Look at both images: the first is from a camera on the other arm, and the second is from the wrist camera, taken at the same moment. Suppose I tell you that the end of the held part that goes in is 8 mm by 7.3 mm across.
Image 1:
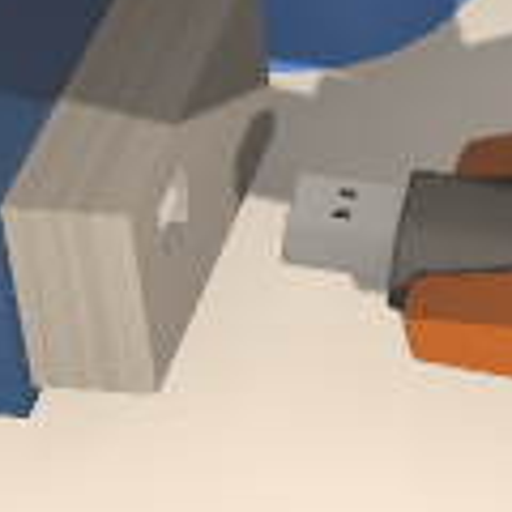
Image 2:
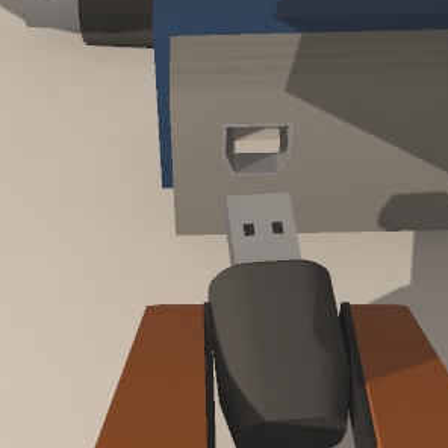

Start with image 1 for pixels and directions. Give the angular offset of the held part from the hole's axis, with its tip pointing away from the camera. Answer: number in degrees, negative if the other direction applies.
-10

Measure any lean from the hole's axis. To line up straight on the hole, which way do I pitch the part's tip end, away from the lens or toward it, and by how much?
Away from the lens, 10°

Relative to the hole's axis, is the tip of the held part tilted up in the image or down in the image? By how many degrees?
4 degrees up

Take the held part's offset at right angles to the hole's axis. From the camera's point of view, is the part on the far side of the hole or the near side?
The near side

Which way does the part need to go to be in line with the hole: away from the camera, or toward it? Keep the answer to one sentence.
It needs to go away from the camera.
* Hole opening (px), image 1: (174, 212)
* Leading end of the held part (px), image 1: (289, 221)
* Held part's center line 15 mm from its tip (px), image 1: (426, 242)
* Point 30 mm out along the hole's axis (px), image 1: (443, 232)
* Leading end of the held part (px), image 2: (255, 210)
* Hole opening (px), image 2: (256, 150)
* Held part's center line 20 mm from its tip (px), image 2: (276, 344)
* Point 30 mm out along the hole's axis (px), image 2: (270, 311)
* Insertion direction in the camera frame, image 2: [0.00, -0.78, 0.63]
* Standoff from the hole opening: 13.3 mm
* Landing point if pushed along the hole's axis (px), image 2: (250, 146)
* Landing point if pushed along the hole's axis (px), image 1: (170, 212)

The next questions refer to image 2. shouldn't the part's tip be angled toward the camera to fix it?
no
